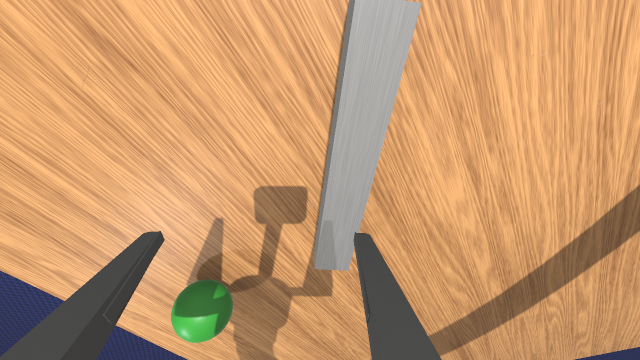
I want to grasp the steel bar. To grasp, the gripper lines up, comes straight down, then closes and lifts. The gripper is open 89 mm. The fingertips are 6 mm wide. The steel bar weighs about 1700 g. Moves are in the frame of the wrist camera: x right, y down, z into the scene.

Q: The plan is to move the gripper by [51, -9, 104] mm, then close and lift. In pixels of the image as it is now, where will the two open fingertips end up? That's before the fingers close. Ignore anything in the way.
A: [294, 199] and [396, 200]

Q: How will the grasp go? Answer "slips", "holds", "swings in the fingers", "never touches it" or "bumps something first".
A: swings in the fingers
